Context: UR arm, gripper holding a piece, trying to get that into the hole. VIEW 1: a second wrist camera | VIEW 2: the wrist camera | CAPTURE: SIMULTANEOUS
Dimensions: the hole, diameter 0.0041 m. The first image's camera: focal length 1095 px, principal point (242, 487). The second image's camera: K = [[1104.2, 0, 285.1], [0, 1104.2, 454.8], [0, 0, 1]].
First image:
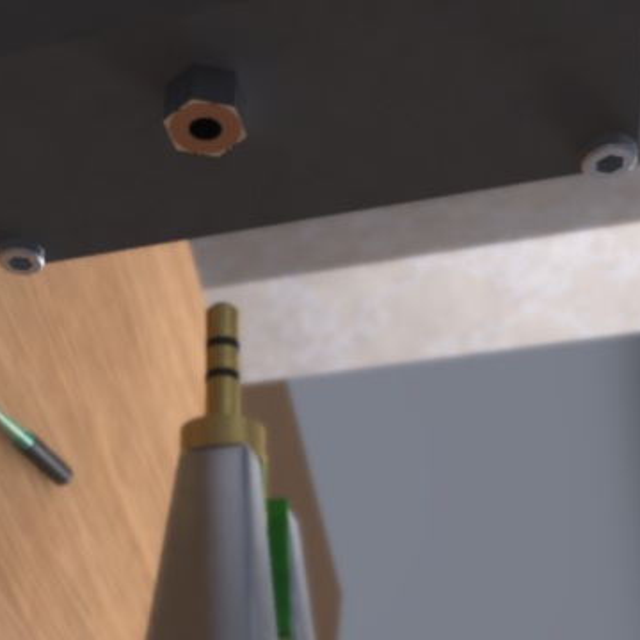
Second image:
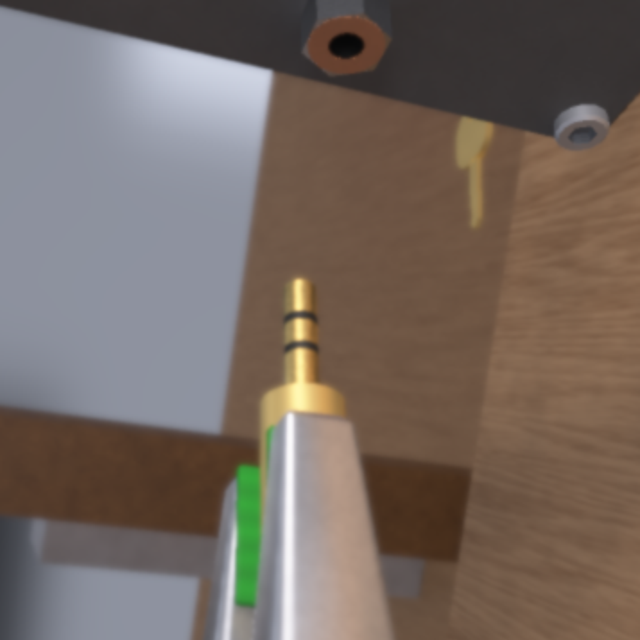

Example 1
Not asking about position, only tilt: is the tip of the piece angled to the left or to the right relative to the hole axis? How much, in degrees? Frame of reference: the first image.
1° left
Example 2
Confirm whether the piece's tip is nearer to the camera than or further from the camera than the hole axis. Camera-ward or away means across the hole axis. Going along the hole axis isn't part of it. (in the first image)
nearer
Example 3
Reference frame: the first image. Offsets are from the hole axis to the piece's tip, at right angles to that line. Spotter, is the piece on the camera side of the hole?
Yes
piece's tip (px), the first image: (222, 308)
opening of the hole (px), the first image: (205, 128)
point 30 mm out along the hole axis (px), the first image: (200, 347)
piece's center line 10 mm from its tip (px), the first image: (222, 395)
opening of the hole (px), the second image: (346, 45)
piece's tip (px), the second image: (299, 285)
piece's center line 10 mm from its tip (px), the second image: (301, 368)
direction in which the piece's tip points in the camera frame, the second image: [-0.01, -0.90, 0.43]
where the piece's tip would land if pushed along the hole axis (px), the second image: (297, 69)
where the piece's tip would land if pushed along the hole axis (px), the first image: (224, 92)
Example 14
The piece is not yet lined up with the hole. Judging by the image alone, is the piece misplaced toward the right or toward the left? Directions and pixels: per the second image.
Toward the left
